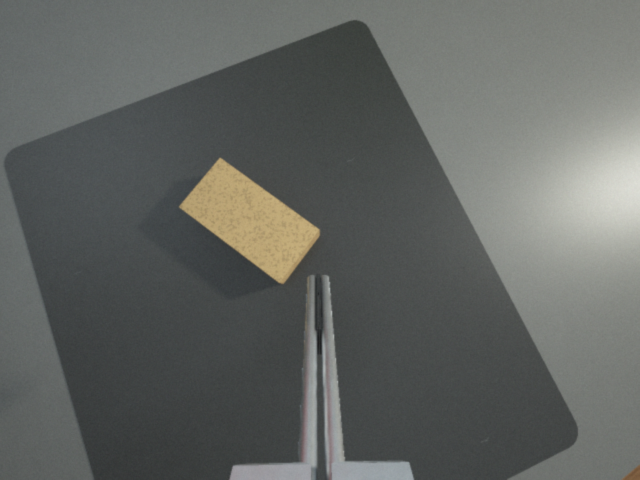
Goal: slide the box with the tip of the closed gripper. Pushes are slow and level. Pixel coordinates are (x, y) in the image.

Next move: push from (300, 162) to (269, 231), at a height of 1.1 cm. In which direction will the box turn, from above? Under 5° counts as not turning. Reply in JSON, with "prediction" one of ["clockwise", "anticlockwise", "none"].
{"prediction": "clockwise"}
